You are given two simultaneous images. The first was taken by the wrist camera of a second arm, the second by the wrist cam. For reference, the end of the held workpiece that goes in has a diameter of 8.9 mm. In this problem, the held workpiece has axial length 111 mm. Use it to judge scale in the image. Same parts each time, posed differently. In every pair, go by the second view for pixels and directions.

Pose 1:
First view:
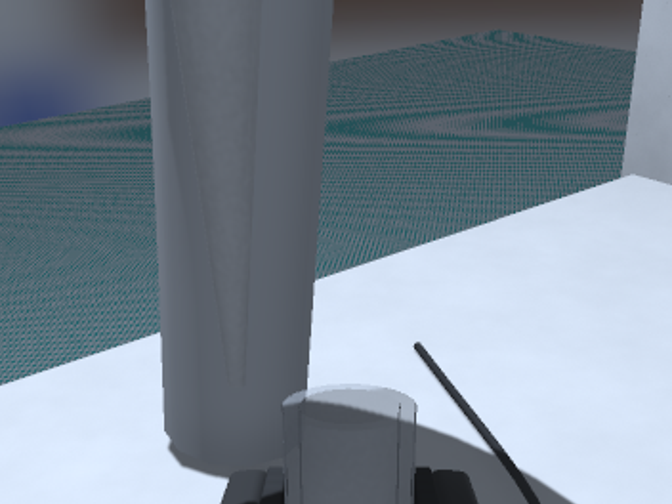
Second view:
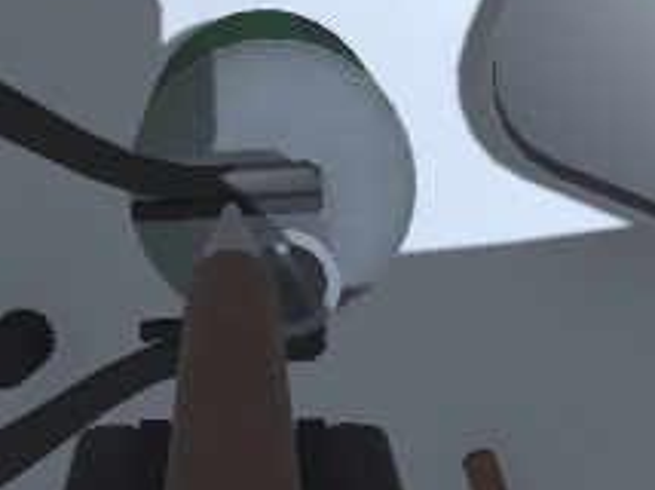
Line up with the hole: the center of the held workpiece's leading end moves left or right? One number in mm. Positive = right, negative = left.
7.3
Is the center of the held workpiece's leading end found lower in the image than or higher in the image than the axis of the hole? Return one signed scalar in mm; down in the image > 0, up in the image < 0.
-11.4
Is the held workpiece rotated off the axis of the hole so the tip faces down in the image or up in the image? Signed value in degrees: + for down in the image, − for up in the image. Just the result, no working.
0
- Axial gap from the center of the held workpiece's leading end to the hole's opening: 4.8 mm

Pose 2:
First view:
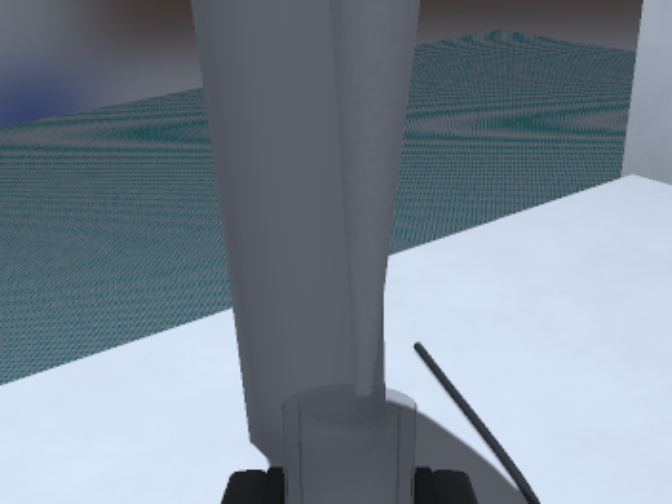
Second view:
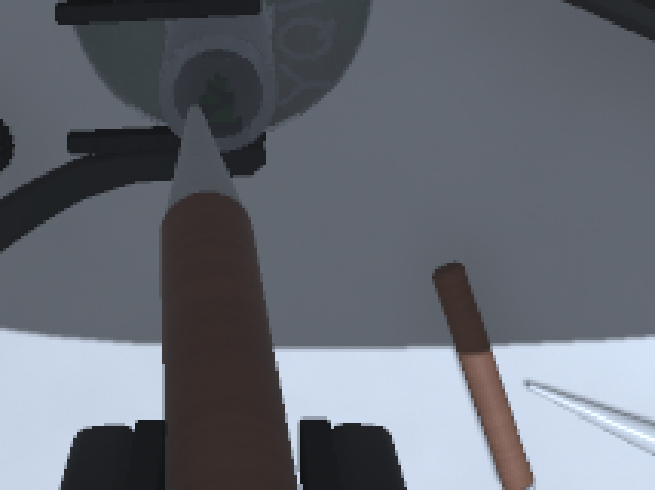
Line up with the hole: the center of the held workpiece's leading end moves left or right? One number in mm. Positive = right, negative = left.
2.9
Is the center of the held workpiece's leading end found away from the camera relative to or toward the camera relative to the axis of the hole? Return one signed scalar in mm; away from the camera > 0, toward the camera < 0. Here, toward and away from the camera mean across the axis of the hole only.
1.8
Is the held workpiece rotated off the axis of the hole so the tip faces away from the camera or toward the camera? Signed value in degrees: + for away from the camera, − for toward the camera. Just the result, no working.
-1
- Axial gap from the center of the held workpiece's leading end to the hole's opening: 2.5 mm

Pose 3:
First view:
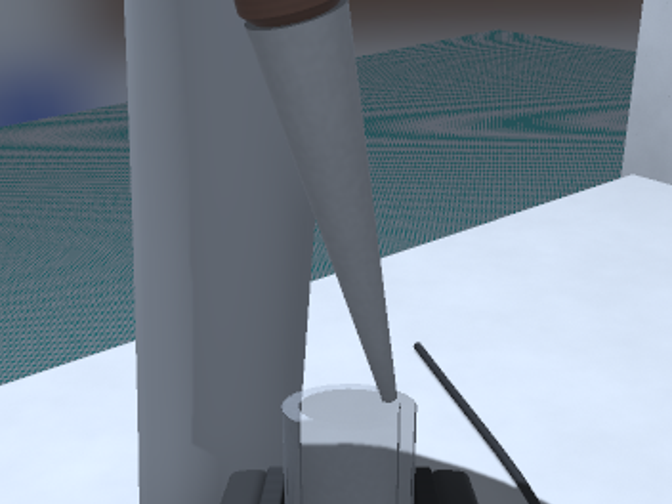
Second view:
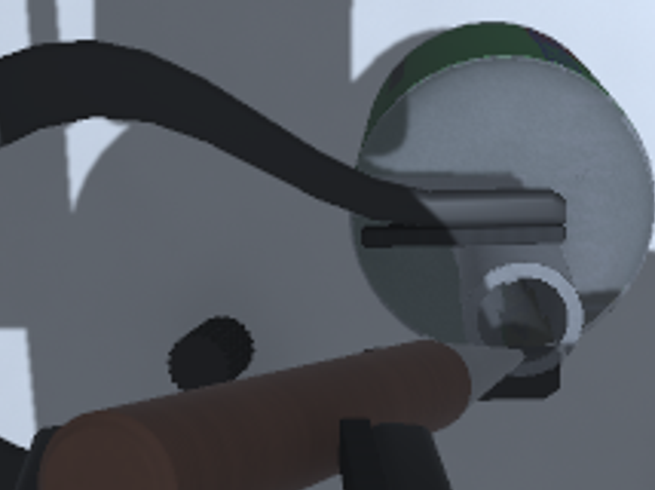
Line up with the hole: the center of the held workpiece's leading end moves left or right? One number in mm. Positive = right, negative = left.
1.5
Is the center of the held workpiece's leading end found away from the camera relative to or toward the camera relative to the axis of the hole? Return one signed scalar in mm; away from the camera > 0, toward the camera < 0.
4.3
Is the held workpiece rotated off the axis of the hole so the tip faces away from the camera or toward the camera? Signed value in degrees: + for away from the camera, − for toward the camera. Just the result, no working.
16
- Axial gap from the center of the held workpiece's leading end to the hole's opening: 1.2 mm
